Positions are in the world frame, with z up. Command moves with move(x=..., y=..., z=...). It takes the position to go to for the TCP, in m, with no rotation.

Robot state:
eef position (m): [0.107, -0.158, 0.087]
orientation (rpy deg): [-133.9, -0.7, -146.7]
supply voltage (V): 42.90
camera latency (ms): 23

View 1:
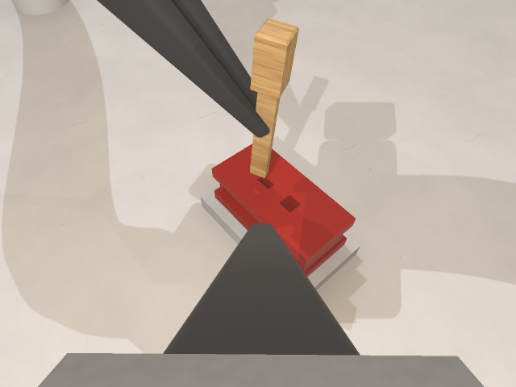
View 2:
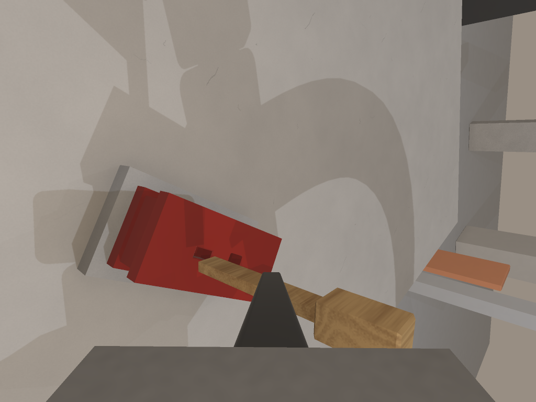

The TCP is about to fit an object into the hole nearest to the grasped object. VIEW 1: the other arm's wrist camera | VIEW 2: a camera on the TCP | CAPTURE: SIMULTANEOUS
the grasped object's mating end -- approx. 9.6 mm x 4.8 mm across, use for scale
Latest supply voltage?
42.90 V
